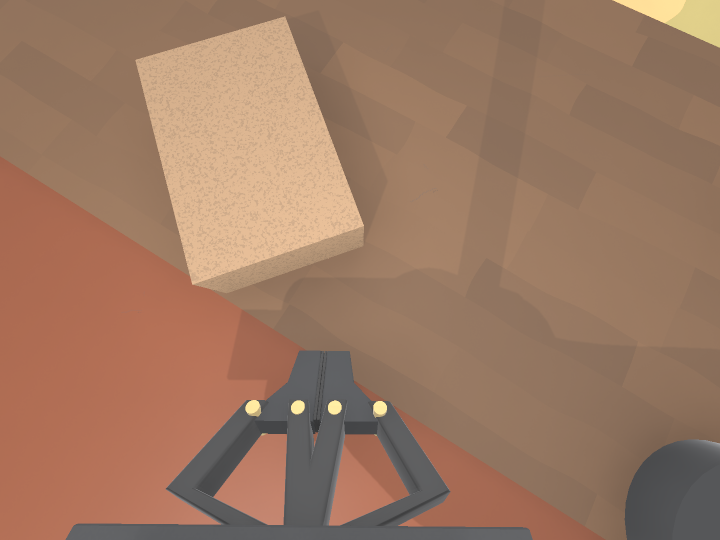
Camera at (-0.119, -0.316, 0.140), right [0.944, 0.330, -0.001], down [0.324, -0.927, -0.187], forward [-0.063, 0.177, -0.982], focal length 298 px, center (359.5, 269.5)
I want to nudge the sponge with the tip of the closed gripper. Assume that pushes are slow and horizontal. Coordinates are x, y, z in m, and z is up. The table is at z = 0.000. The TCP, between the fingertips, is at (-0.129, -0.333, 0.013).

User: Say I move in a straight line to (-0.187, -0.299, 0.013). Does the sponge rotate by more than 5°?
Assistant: Yes

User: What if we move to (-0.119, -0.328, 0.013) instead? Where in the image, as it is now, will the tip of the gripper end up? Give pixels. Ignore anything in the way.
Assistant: (350, 353)

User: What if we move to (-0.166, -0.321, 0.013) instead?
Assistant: (252, 299)

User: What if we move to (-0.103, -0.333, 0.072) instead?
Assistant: (407, 429)
